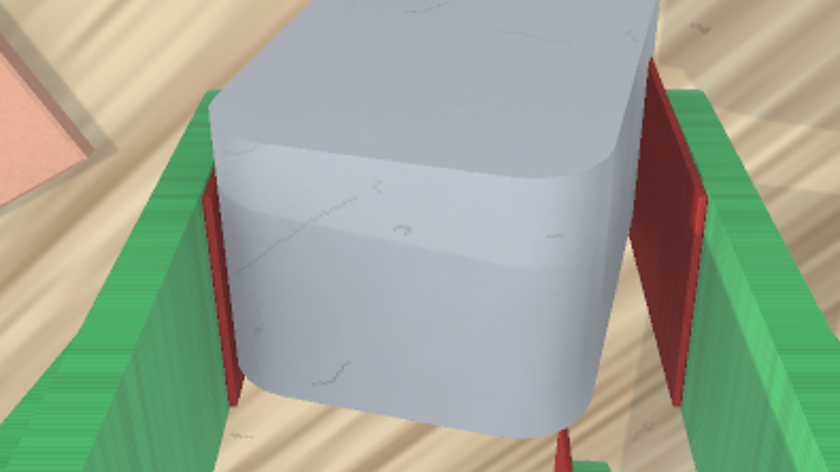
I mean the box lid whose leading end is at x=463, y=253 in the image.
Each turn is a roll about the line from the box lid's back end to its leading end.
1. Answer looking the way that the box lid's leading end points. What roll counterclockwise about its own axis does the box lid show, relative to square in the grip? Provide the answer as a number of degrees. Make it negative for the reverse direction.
-14.4
